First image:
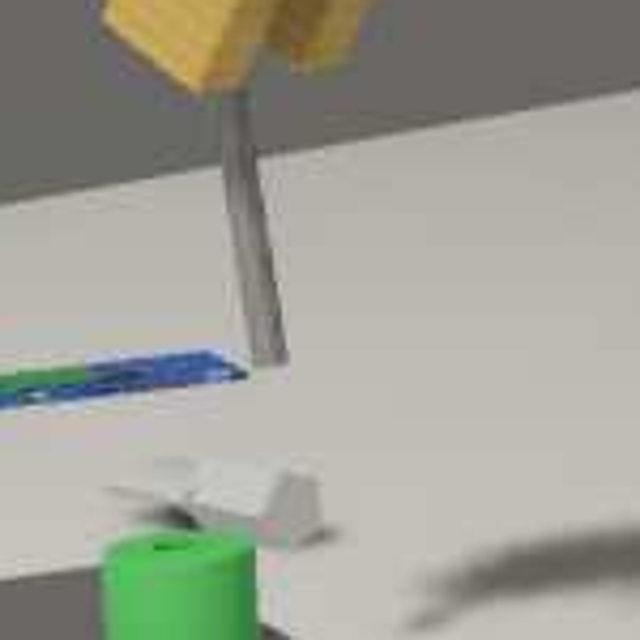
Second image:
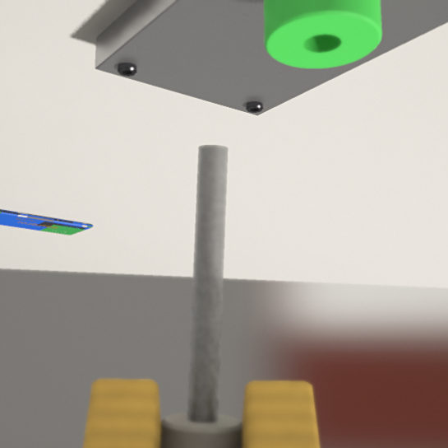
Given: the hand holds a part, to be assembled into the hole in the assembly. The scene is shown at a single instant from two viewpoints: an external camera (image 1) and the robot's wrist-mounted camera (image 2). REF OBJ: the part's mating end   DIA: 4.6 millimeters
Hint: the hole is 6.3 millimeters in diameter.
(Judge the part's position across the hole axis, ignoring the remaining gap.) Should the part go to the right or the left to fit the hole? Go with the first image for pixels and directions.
It should go to the left.
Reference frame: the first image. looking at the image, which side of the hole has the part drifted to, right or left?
right
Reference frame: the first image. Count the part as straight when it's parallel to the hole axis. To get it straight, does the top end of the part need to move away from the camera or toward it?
Toward
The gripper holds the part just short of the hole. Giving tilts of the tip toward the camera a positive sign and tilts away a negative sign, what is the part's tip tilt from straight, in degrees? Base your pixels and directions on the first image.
+6°
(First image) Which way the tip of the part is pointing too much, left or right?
It points too much to the right.
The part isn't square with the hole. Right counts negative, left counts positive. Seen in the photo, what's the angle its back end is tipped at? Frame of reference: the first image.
6°
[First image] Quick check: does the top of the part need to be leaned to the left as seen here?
No.
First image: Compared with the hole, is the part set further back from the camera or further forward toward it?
Further back
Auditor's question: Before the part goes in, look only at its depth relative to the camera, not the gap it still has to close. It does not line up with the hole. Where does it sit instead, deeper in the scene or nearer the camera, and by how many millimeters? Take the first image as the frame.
Deeper in the scene, 12.9 mm
